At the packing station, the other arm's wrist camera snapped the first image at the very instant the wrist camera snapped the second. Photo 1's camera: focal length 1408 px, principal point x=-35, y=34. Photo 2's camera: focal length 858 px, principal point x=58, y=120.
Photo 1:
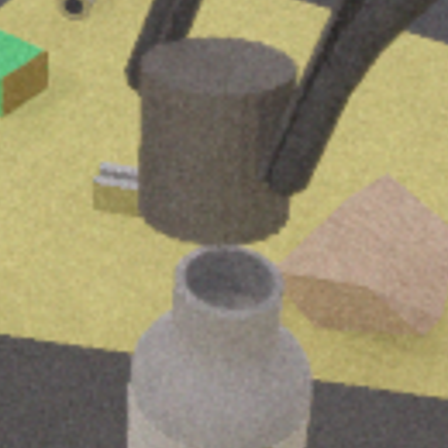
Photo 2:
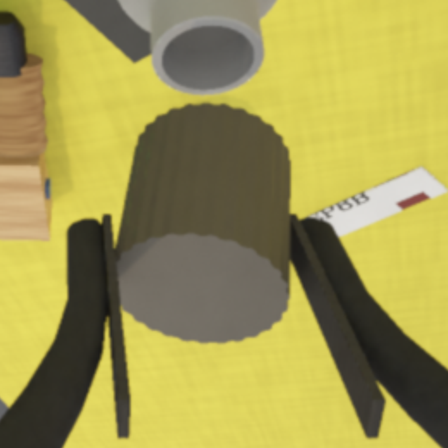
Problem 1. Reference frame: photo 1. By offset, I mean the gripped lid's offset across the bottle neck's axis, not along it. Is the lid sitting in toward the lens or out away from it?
in

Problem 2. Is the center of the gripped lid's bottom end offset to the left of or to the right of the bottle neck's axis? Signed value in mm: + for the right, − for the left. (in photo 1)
-3.5

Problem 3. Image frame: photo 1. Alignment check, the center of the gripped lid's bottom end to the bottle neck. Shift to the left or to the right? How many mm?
right, 3.5 mm

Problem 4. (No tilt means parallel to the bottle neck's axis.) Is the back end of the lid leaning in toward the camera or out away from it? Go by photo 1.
away
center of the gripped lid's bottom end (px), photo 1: x=213, y=210
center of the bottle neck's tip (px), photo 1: x=228, y=278
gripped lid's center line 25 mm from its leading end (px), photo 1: x=217, y=69
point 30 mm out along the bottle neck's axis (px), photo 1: x=240, y=138
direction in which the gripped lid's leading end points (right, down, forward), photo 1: [0.03, 0.93, 0.36]
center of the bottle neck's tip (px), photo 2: x=207, y=59
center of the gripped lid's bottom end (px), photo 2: x=211, y=160
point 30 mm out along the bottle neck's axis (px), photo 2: x=221, y=206
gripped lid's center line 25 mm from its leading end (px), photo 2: x=198, y=287
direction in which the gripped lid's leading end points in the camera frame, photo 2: [0.20, -0.67, 0.72]
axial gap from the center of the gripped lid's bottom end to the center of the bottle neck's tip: 17.7 mm
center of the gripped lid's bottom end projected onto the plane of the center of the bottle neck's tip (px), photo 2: x=203, y=79
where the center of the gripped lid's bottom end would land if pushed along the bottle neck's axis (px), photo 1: x=207, y=290

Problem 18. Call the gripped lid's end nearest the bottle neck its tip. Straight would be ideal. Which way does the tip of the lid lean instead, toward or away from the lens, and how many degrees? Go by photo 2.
Away from the lens, 8°
